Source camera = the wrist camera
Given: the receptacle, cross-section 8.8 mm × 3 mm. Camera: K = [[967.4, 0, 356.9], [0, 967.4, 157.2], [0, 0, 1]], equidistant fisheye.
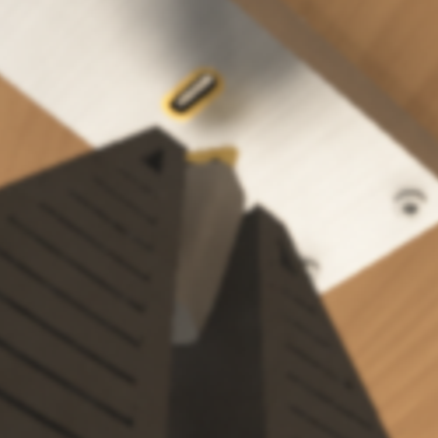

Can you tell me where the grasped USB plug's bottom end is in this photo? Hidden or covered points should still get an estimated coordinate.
[212, 154]
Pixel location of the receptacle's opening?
[192, 94]
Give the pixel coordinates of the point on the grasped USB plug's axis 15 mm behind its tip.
[182, 227]
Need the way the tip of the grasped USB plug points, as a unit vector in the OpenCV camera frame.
[0.13, -0.61, 0.79]
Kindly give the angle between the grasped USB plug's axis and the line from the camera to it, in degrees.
41 degrees
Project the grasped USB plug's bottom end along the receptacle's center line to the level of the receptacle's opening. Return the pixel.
[215, 141]
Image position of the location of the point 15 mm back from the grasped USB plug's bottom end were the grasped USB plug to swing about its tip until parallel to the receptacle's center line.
[191, 232]
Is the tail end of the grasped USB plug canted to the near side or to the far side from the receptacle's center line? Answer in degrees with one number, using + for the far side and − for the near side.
-1
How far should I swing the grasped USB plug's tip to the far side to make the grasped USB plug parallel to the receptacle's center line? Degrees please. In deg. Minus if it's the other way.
-1
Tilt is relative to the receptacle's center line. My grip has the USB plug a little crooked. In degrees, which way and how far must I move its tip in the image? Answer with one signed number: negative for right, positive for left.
4°
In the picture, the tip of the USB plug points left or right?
right
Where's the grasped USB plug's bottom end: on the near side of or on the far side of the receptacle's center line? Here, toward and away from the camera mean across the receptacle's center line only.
far side
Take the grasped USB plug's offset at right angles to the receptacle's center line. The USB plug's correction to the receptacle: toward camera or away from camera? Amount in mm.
Toward camera, 6.6 mm.
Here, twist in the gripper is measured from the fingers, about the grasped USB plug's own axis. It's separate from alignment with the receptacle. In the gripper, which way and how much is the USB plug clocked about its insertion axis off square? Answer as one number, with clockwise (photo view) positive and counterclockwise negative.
28°
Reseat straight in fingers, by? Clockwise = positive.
-28°
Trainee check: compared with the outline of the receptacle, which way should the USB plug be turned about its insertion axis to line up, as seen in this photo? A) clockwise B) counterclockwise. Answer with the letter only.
B
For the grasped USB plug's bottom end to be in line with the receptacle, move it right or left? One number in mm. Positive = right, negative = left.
-4.8
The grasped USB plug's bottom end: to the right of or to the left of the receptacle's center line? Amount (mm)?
right, 4.8 mm
